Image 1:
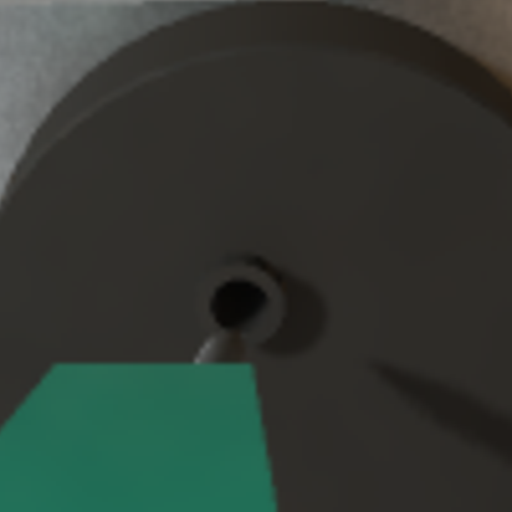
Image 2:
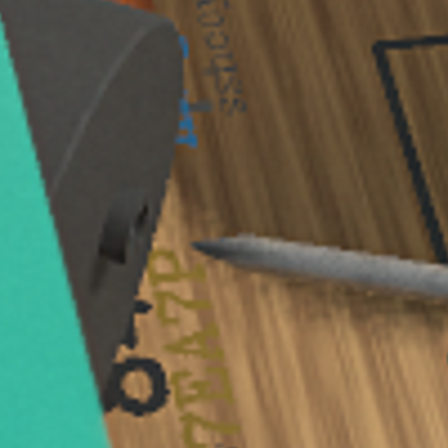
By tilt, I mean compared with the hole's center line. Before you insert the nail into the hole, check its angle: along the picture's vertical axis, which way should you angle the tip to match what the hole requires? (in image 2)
Up
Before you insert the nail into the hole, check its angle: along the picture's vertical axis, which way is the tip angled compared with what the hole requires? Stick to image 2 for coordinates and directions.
Down
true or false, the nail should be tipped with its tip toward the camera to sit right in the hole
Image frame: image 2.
true
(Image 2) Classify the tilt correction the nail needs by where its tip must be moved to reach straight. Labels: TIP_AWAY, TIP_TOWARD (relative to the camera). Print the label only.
TIP_TOWARD
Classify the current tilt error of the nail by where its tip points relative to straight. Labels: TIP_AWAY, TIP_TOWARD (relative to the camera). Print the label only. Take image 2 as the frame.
TIP_AWAY
